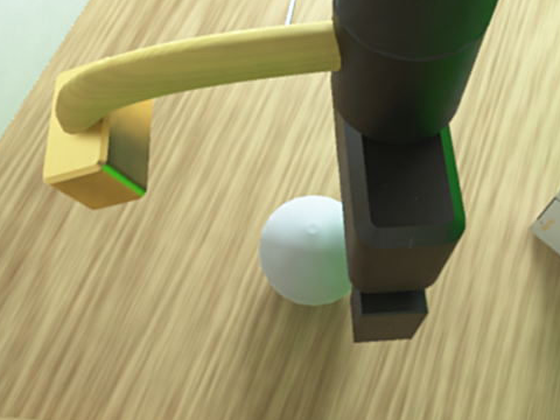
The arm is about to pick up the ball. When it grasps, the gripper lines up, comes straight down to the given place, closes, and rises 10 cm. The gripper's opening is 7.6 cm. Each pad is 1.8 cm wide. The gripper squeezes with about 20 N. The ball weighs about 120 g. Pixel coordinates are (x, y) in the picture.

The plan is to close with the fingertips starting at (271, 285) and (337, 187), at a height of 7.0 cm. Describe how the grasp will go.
It slips out as the fingers close.
